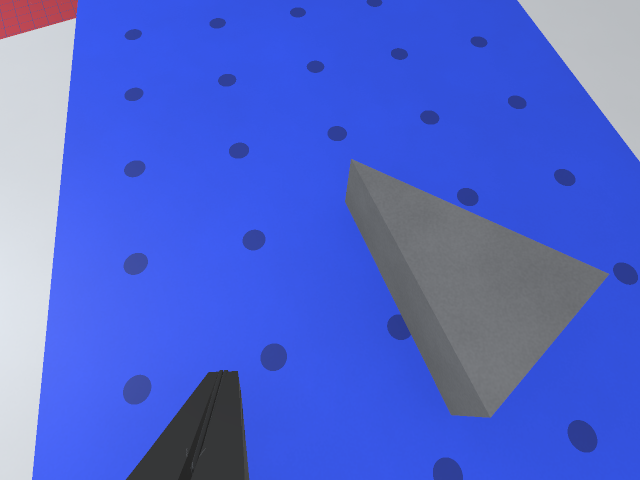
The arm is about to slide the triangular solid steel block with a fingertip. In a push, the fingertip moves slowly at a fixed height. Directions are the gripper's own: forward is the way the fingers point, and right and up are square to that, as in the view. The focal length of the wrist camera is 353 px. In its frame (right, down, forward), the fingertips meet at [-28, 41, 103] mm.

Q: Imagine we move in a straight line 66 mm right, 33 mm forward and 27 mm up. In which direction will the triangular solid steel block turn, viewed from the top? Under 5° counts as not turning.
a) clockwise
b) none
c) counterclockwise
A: a

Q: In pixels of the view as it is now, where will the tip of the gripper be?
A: [427, 242]

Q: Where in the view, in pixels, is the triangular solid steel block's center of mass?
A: [458, 284]

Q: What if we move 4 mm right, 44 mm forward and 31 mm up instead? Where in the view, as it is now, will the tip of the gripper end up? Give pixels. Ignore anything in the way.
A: [252, 224]
